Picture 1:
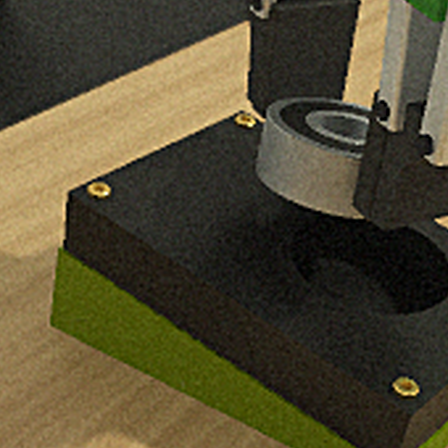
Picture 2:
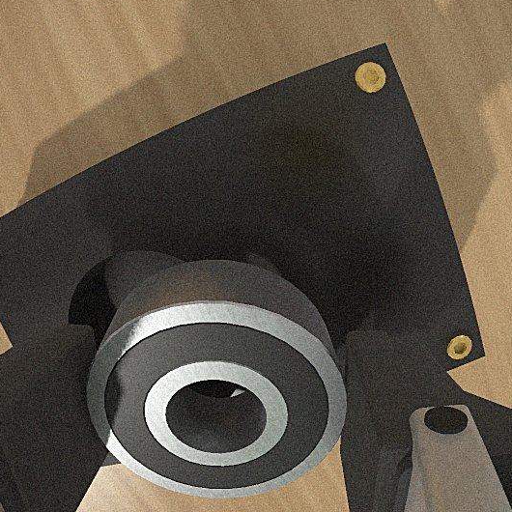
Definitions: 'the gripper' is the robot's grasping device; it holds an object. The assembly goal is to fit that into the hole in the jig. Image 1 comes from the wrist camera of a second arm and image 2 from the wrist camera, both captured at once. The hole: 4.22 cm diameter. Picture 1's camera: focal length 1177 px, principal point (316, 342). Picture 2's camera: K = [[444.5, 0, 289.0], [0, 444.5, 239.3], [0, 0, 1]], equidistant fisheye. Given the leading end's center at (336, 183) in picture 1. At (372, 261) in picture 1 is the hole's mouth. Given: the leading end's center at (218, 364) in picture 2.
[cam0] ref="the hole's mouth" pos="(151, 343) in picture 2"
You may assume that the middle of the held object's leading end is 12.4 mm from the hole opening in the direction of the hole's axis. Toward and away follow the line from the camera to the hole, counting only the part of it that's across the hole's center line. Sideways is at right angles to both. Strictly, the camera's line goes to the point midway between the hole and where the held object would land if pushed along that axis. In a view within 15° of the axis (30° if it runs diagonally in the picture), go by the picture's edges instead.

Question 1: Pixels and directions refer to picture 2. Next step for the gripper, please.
Tilt the object's rear end 11 degrees to the left, pivoting on its leading end. Shift the object 14 mm to the left and 12 mm further from the camera. Then push it straight in.
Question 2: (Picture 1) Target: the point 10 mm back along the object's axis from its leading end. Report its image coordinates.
(345, 146)
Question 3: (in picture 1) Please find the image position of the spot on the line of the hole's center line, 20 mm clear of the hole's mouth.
(390, 195)
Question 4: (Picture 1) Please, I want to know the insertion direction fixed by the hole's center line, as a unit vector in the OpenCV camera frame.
[-0.19, 0.75, 0.64]
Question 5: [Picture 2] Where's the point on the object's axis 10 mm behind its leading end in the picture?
(216, 399)
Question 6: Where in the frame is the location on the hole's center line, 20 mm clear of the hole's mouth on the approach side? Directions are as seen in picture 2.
(116, 390)
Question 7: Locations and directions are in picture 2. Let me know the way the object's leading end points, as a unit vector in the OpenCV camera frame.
[-0.11, -0.33, 0.94]
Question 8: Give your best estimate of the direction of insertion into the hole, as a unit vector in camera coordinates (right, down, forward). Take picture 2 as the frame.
[0.04, -0.22, 0.98]
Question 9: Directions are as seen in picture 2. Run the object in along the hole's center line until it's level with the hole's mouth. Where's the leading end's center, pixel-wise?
(229, 336)
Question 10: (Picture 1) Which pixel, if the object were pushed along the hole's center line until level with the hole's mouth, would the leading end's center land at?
(327, 222)
